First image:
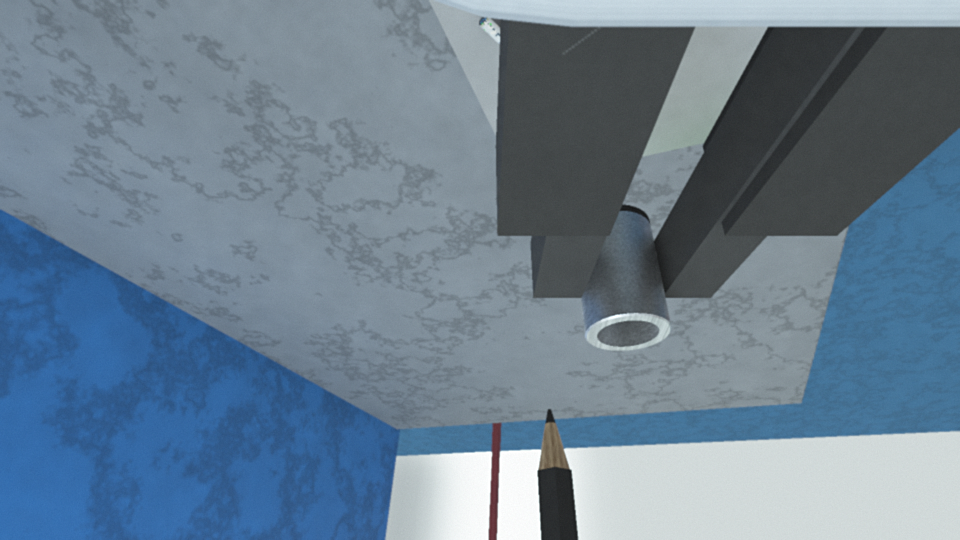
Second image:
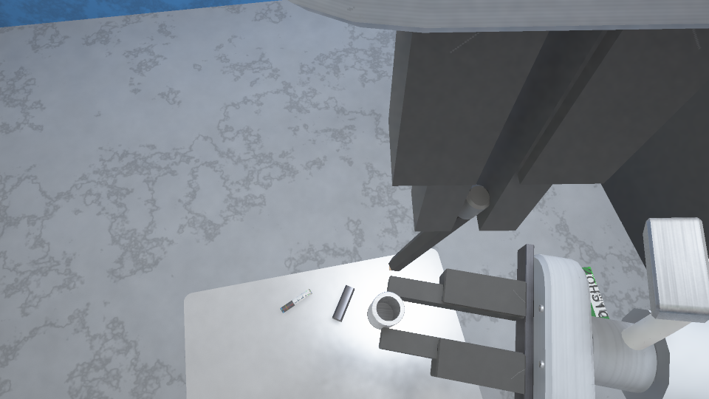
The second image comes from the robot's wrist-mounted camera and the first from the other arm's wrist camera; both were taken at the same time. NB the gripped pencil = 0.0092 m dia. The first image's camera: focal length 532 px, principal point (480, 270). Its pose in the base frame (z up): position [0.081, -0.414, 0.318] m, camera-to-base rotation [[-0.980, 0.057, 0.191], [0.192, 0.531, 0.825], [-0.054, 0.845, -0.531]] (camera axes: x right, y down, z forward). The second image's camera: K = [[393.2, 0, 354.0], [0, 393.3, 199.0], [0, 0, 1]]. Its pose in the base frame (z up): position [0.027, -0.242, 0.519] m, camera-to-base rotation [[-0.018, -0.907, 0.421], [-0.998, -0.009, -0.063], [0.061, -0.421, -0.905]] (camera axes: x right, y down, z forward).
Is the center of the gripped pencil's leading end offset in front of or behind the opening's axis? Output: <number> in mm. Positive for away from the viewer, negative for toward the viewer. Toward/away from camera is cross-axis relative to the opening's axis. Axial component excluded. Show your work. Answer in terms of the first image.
Leading end at (549, 409), opening at (627, 334)
Gap along the axis ≈ 18.7 mm
Pushed straight in, it lands at (545, 341)
Its miss has a component of 0.7 px away from the viewer
Scale that way ≈ 1.58 px/mm
Offset = 0.7 / 1.58 = 0.4 mm
So: 0.4
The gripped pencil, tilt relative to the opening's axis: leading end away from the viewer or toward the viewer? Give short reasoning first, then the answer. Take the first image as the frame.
If it were straight, the gripped pencil would be seen about 72° from end-on
It's seen about 67° from end-on
Its tail end leans 72 - 67 = 5° toward the viewer, so its leading end points away from the viewer
So: Away
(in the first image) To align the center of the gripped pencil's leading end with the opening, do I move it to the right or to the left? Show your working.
Leading end at (549, 409), opening at (627, 334)
Gap along the axis ≈ 18.7 mm
Pushed straight in, it lands at (545, 341)
Its miss has a component of 83.1 px to the left
Scale that way ≈ 3.81 px/mm
Offset = 83.1 / 3.81 = 21.8 mm
So: Right
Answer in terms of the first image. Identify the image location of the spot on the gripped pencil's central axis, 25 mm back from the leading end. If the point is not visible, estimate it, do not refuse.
(557, 515)
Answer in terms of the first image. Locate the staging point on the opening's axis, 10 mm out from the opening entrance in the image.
(633, 370)
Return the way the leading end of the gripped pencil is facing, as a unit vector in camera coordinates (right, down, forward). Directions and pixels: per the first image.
[0.01, -0.79, 0.62]
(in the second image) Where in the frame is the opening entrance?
(388, 308)
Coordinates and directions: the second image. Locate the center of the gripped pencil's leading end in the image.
(389, 269)
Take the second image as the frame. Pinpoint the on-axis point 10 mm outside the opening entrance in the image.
(390, 306)
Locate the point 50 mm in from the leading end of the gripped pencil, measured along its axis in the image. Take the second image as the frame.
(412, 250)
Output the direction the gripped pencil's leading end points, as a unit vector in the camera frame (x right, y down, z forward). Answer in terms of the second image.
[-0.16, 0.36, 0.92]
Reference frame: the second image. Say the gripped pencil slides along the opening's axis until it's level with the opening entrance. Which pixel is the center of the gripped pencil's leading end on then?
(385, 275)
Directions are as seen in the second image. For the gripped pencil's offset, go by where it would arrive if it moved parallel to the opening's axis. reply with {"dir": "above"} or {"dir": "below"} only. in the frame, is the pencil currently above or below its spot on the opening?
{"dir": "above"}
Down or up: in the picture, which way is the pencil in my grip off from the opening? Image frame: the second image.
up
